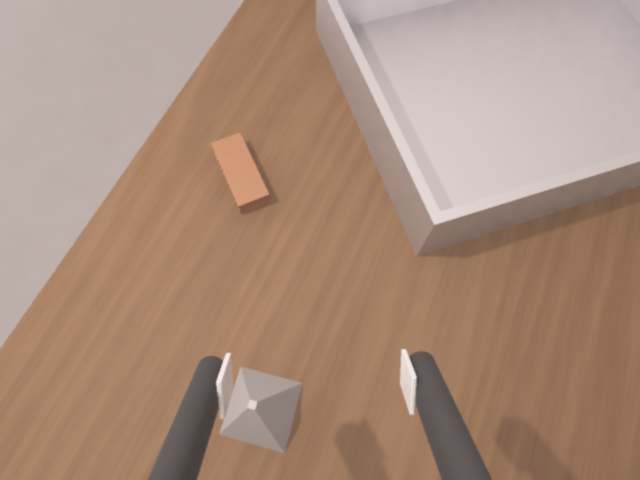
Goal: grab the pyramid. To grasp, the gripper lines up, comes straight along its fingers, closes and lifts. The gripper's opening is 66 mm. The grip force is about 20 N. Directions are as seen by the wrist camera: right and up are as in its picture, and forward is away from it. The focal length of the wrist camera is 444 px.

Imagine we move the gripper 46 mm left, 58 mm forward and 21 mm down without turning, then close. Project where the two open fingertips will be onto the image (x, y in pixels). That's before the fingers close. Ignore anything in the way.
[166, 377] and [293, 374]

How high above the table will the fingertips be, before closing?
43 mm

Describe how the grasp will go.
The fingers miss it, and close on air.

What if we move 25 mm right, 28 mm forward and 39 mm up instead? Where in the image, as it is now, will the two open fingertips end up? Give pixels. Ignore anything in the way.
[300, 267] and [444, 264]

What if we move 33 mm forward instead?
[246, 349] and [387, 346]

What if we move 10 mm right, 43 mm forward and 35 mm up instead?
[270, 271] and [404, 269]

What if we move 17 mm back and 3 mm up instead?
[222, 376] and [409, 372]

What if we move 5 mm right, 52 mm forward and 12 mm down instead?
[262, 363] and [392, 360]

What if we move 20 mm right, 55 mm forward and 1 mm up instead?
[292, 336] and [420, 334]

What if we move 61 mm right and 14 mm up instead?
[388, 335] and [556, 331]

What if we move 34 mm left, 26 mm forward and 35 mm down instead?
[167, 432] and [314, 428]
